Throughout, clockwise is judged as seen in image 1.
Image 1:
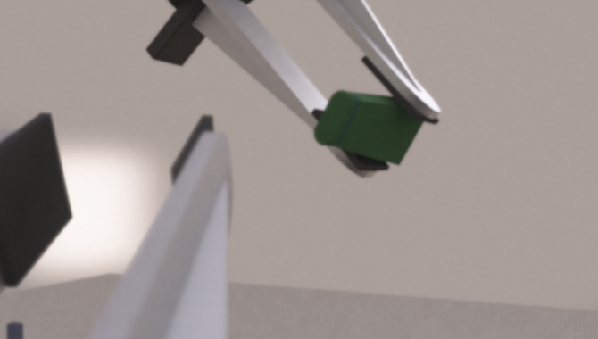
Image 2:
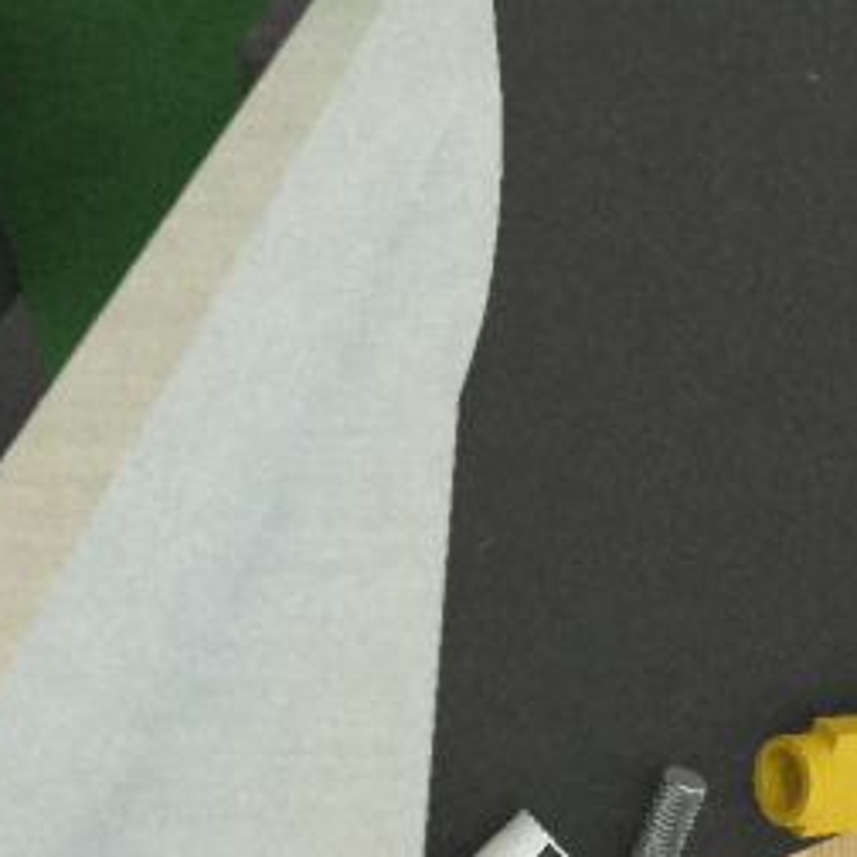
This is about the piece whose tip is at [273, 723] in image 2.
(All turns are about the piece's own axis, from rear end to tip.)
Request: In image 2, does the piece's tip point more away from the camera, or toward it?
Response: Away
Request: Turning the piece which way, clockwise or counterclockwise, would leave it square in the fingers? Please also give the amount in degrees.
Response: Clockwise, 18°
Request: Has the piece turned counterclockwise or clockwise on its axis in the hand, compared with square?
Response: Counterclockwise
